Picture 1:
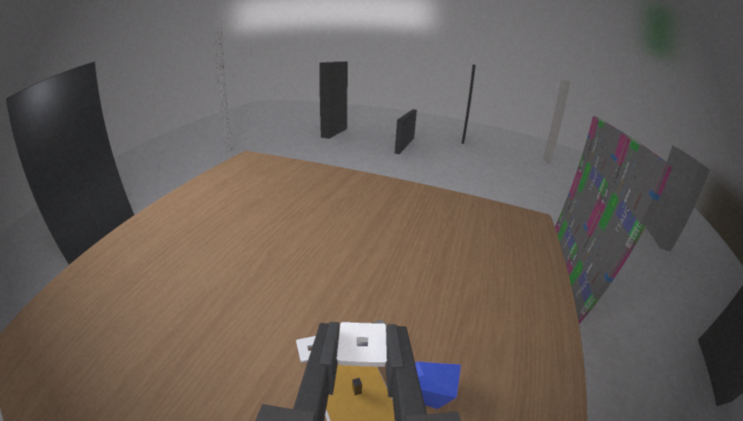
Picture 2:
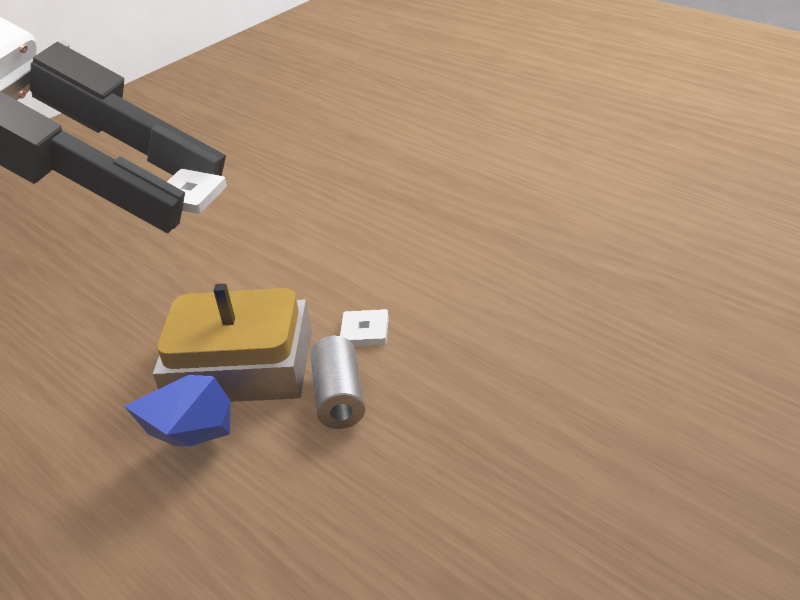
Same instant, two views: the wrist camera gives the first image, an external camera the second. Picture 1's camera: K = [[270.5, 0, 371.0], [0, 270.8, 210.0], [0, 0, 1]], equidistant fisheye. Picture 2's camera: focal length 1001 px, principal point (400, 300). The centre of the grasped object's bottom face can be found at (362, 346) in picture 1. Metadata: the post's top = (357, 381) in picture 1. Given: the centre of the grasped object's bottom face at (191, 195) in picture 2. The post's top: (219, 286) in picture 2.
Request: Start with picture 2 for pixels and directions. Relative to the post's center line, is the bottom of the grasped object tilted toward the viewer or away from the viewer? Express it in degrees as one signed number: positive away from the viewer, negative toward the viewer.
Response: +2

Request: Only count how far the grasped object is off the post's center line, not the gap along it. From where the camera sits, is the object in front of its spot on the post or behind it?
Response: in front

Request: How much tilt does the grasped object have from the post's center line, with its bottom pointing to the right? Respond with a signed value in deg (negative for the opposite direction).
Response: -2

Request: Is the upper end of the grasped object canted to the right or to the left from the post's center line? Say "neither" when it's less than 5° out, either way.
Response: neither

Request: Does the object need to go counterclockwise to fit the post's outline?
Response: Yes

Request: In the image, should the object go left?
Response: No

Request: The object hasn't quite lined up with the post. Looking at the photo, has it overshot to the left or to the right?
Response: It has overshot to the left.
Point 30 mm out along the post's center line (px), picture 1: (356, 367)
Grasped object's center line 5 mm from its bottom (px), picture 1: (362, 342)
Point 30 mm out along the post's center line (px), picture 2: (208, 243)
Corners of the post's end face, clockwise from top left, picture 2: (215, 283), (226, 283), (224, 290), (213, 290)
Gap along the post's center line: 63 mm
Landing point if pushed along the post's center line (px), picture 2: (216, 290)
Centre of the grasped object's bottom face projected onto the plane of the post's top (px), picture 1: (361, 381)

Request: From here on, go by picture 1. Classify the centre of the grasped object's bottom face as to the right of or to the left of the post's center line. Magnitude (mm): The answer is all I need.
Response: 3 mm right

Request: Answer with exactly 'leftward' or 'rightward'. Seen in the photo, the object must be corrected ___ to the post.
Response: leftward
